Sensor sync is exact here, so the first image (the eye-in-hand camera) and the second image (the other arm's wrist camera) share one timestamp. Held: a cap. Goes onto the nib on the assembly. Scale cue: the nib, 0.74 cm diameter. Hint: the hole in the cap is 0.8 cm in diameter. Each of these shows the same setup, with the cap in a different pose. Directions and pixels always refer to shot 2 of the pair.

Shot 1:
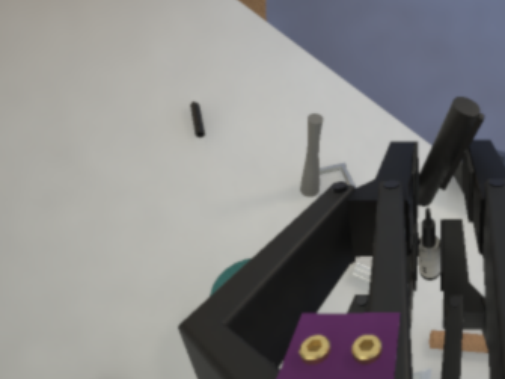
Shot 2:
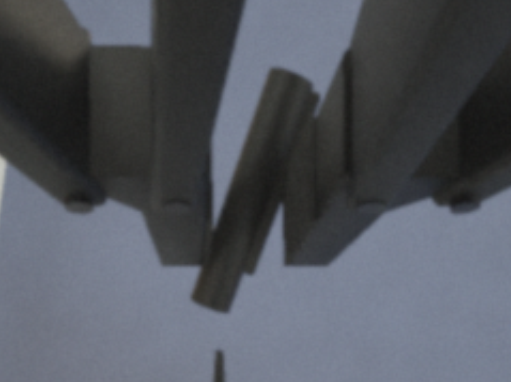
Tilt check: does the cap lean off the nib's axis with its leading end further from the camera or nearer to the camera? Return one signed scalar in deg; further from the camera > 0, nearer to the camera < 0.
0

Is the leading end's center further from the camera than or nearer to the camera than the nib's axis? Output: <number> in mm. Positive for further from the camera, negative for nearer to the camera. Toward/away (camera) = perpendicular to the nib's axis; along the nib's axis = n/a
-2.8

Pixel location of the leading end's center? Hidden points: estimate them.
(209, 306)

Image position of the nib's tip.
(219, 350)

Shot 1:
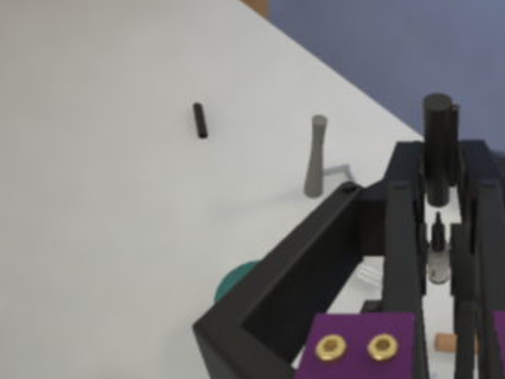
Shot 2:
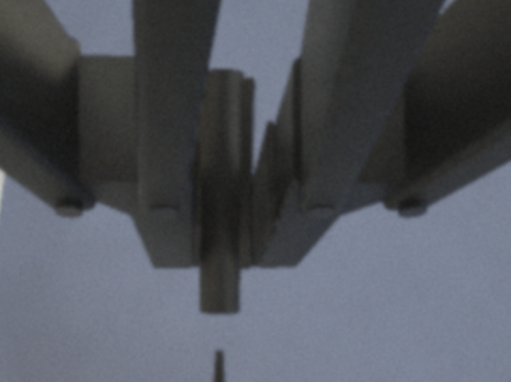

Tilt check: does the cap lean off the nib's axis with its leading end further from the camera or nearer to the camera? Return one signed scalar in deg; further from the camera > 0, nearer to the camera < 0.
0

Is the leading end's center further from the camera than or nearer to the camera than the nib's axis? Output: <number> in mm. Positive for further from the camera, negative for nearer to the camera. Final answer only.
0.0

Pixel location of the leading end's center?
(219, 312)

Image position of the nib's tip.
(219, 350)

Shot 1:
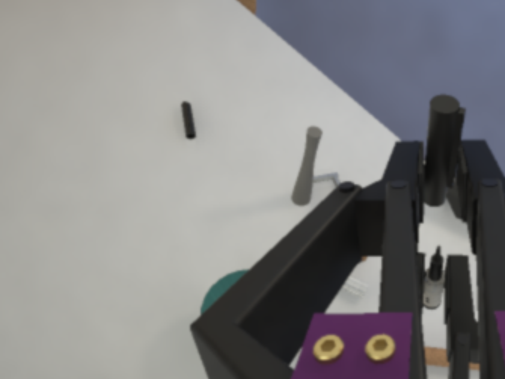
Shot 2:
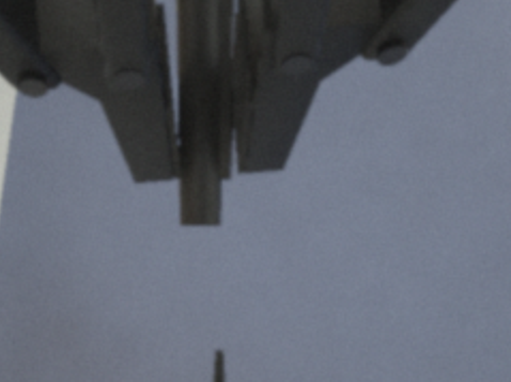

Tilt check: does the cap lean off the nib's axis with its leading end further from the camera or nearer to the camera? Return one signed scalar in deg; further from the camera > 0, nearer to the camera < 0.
2

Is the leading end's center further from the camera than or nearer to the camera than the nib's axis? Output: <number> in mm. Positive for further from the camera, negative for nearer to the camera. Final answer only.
5.0

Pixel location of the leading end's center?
(200, 225)

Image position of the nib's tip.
(219, 350)

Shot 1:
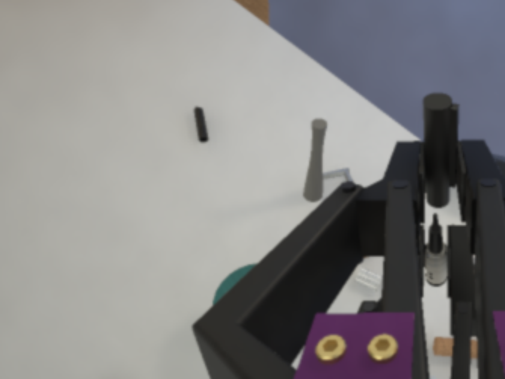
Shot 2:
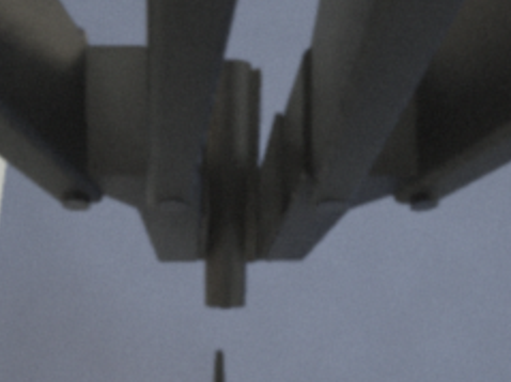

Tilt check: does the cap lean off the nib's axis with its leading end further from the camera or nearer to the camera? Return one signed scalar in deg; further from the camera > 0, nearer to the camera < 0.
0

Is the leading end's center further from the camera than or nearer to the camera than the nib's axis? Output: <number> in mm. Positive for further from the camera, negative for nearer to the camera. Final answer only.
-0.7

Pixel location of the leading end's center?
(225, 306)

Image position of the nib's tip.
(219, 350)
